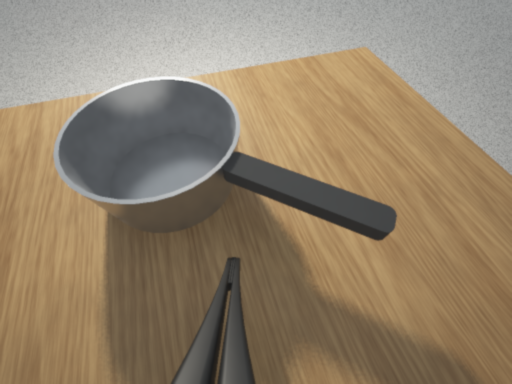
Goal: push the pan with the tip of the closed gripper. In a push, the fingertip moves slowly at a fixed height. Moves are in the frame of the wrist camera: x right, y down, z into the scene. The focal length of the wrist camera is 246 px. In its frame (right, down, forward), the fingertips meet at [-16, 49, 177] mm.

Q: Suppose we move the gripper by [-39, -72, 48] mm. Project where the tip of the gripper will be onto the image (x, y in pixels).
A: [196, 167]

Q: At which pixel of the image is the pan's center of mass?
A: [172, 162]

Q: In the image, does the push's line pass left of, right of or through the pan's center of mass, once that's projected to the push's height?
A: Right of it

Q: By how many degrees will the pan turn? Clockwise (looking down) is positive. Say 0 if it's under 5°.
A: -10

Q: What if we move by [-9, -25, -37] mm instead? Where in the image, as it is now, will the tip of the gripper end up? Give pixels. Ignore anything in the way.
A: [213, 234]

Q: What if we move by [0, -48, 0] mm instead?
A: [234, 193]

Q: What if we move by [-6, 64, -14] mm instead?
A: [222, 362]
